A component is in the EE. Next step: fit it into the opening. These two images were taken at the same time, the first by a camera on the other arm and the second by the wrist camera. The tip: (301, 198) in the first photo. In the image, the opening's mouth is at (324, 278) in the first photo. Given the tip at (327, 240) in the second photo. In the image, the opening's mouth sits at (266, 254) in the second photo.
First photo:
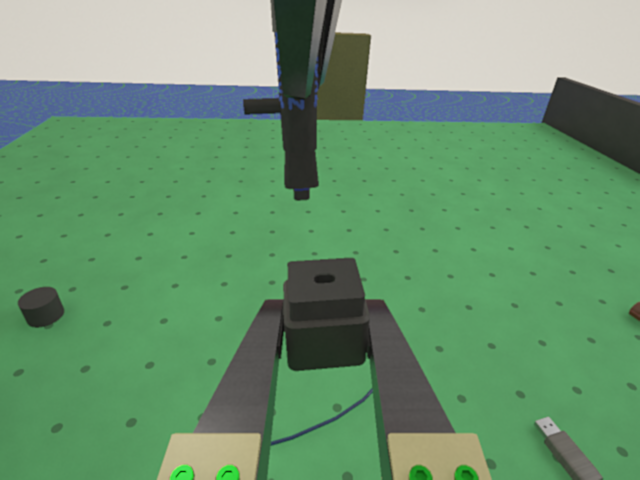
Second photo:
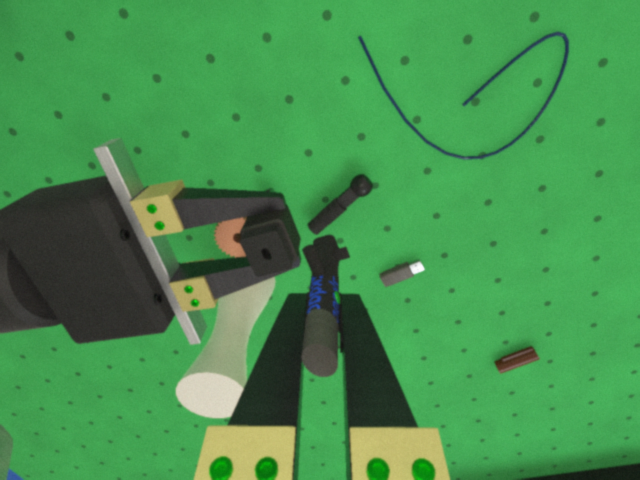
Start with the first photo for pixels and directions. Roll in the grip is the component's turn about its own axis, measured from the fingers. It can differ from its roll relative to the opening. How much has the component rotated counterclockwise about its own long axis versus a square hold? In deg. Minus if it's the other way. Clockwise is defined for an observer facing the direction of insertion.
19.9
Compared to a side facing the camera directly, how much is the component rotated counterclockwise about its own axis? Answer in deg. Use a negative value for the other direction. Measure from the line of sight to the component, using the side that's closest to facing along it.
3.9
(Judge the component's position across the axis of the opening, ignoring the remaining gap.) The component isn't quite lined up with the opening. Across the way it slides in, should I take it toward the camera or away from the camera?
toward
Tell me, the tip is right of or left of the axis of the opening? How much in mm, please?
5.7 mm left
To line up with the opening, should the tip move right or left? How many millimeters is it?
5.7 mm right
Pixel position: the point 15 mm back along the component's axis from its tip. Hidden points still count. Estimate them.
(300, 151)
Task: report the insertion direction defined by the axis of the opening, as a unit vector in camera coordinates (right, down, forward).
[0.00, 0.84, 0.54]
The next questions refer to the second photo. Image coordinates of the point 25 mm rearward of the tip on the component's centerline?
(324, 280)
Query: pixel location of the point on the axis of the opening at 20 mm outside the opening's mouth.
(256, 284)
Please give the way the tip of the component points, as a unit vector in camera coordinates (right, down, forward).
[0.04, -0.48, 0.88]
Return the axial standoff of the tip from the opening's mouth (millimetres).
8.6
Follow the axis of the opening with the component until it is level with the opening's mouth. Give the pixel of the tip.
(328, 229)
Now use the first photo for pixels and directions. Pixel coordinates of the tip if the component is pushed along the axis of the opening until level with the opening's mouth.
(302, 223)
